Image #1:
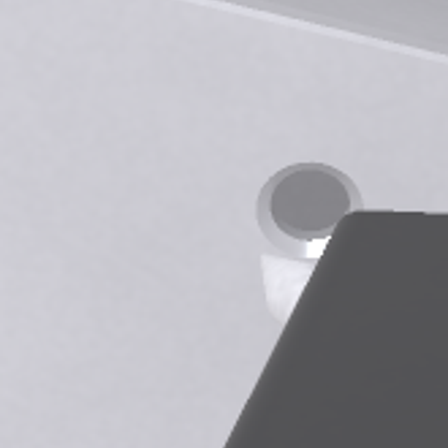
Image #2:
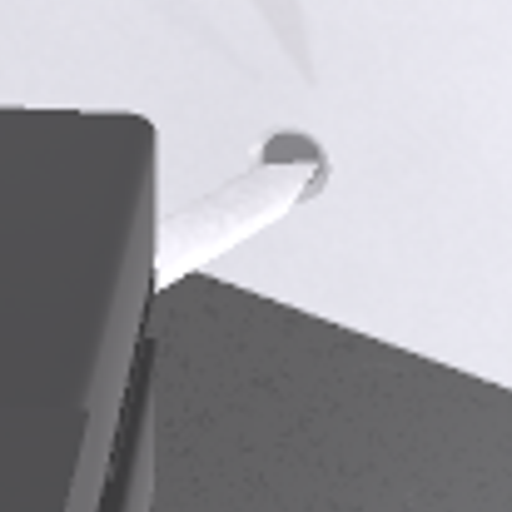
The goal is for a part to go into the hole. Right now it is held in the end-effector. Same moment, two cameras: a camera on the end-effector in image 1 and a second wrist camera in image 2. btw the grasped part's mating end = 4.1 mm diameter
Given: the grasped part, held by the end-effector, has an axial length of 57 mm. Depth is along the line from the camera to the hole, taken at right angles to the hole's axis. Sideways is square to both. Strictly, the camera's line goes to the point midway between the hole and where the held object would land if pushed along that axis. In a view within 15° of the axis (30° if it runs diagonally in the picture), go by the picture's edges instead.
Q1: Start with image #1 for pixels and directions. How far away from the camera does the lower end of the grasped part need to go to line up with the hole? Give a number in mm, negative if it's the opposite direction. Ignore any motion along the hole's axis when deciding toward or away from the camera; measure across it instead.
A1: -2.0
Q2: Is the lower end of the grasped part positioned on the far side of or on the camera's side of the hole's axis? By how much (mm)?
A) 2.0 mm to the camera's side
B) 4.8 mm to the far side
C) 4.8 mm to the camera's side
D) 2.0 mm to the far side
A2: D
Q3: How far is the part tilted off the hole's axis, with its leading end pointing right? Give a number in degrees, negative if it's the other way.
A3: -22
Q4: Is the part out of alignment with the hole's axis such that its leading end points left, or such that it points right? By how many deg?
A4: left, 22 deg
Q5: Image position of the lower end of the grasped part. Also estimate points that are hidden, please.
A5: (264, 258)
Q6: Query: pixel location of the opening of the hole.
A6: (310, 210)
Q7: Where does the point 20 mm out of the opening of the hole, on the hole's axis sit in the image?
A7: (301, 350)
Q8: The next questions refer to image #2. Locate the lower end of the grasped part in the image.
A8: (314, 164)
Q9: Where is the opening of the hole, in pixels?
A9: (288, 164)
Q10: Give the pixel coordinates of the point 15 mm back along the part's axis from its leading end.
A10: (193, 234)
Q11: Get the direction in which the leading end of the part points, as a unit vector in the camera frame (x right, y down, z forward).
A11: [0.50, -0.28, 0.82]
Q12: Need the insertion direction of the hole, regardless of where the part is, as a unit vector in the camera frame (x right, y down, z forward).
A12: [0.14, -0.34, 0.93]
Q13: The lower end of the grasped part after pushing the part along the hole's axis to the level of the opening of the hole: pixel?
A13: (323, 148)
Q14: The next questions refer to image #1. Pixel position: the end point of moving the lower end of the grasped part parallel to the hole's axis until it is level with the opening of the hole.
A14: (266, 237)
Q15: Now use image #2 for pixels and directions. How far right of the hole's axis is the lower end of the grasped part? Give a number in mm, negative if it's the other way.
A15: 1.8
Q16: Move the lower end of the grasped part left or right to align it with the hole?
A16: left
